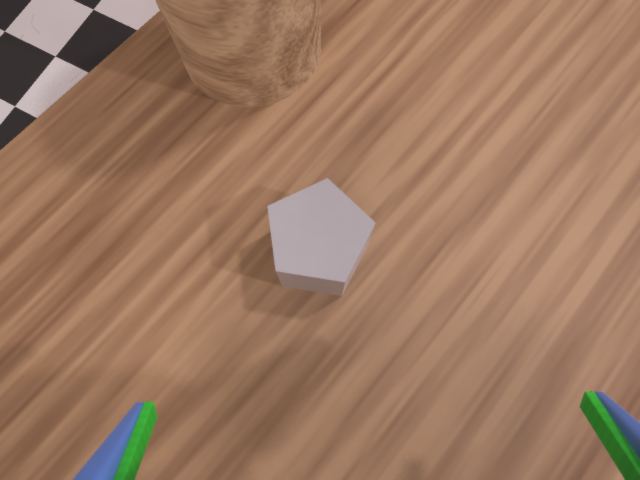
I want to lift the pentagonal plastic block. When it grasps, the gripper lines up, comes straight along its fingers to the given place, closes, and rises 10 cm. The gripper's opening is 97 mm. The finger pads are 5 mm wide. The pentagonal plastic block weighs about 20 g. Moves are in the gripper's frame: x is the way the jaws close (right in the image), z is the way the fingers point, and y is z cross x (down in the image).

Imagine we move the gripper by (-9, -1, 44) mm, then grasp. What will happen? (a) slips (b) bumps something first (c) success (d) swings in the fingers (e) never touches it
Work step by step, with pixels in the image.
Open fingertips: (167, 294) and (480, 287)
Their height above the table: 28 mm
Way in: clear.
Between the pads: nothing. They close 4 mm short of it.
Answer: e

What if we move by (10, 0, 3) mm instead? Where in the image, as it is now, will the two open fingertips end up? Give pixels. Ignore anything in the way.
(202, 395) and (616, 386)

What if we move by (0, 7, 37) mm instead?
(196, 330) and (515, 322)
